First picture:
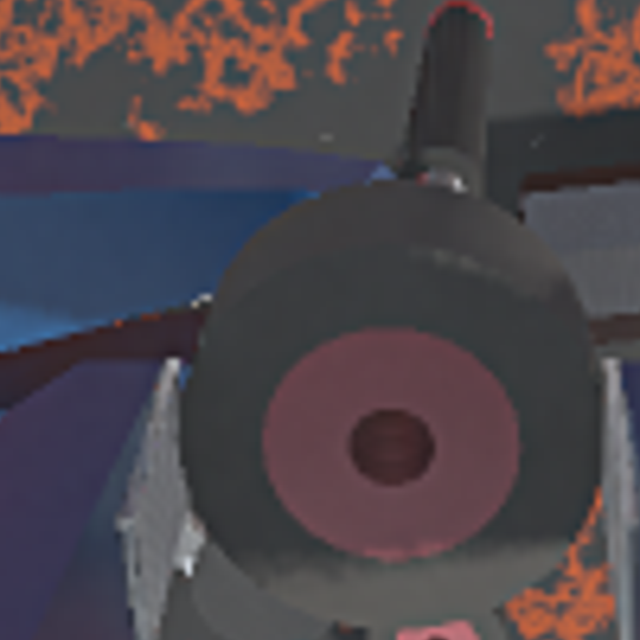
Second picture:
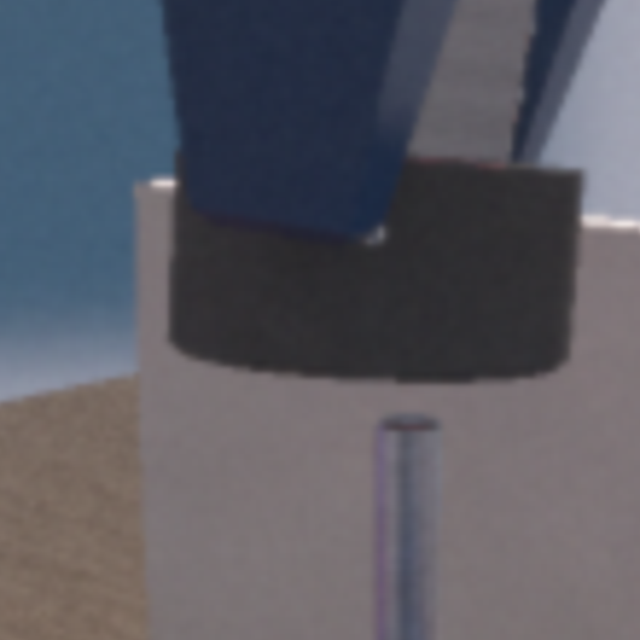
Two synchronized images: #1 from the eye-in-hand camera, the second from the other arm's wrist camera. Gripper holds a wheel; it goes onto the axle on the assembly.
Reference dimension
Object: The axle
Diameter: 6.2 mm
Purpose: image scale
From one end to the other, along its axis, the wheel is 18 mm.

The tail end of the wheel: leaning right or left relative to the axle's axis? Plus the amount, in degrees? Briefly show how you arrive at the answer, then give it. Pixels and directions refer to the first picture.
Leading end at (397, 362)
10 mm back along its center line: (394, 408)
If it were straight, that would be at (391, 405)
The difference has a component of 3.2 px right
At about 11.27 px/mm, that's 3.2 / 11.27 = 0.3 mm
Its tail end leans asin(0.3 / 10) = 2° that way, so its leading end points left
Final answer: 2° right

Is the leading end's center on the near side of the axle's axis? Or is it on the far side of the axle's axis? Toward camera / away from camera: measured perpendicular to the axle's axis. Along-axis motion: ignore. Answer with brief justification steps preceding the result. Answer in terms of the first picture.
The first picture: leading end at (397, 362), axle at (417, 373)
The second picture: leading end at (368, 351), axle at (409, 418)
Let g be the gap along the axis, d the offset away from the first picture's camera, and s the offset to the right in the first picture
s ≈ -2.1 mm
In the first picture it looks -0.7 mm out along the axis: 0.38 g + 0.92 d + 0.01 s = -0.7
In the second picture it looks 6.0 mm out along the axis: 0.98 g - 0.08 d + 0.17 s = 6.0
Solving: g = 6.2 mm, d = -3.3 mm
Final answer: Near side
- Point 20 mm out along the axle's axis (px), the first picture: (407, 460)
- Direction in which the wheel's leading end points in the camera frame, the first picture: [-0.11, -0.33, 0.94]
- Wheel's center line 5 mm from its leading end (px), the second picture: (371, 297)
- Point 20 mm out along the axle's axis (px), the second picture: (415, 200)
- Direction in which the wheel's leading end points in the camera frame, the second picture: [-0.08, 0.96, 0.27]
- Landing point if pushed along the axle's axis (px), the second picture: (367, 418)
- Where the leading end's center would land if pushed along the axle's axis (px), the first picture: (400, 338)

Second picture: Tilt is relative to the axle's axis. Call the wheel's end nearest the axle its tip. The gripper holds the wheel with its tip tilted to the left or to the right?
The tip is tilted to the left.

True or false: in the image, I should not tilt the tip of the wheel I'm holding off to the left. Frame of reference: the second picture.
True
